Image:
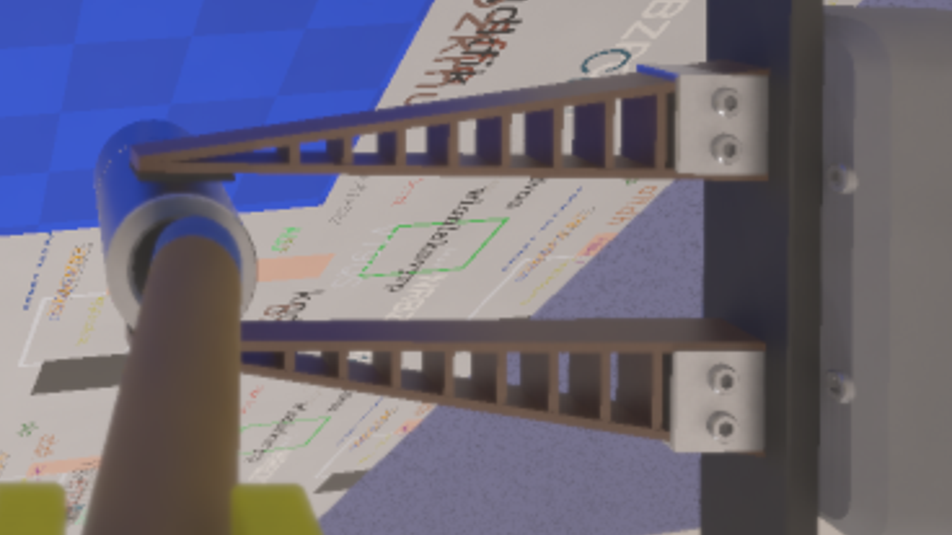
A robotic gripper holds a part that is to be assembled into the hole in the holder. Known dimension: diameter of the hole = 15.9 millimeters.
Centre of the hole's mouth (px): (181, 270)
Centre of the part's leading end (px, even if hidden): (197, 257)
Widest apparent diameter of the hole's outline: 99 px
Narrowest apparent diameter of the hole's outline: 97 px
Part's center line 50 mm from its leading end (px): (179, 394)
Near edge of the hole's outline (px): (166, 224)
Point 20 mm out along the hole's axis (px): (197, 319)
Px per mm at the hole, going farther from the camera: 6.2
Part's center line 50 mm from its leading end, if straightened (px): (252, 405)
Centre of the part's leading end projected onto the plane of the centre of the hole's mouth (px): (196, 255)
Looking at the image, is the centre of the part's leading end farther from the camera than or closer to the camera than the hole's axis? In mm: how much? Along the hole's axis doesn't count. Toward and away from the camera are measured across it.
Closer, 1.5 mm
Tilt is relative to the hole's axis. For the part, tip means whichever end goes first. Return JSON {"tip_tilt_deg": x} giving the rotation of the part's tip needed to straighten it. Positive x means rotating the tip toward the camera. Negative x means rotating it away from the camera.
{"tip_tilt_deg": 4}
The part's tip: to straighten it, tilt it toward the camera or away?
Toward, by 4°.
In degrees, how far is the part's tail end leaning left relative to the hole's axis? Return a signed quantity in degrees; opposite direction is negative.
+9
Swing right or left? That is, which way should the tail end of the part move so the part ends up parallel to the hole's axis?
Right
